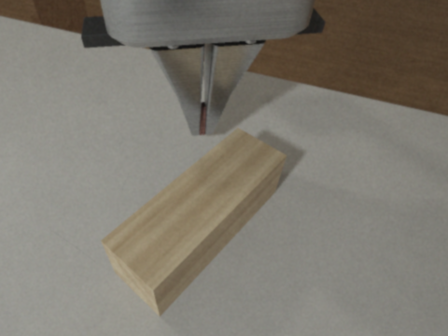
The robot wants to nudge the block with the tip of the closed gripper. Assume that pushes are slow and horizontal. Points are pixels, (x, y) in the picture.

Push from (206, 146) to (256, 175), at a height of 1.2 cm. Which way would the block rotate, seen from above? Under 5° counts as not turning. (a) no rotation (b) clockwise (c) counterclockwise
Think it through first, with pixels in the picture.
In the picture, it goes mostly right.
The center of mass is at (202, 212). Projected to the push's height, it's at (202, 217).
The push's line passes above the center of mass.
Pushing right, above the center of mass, turns it clockwise.
Answer: b
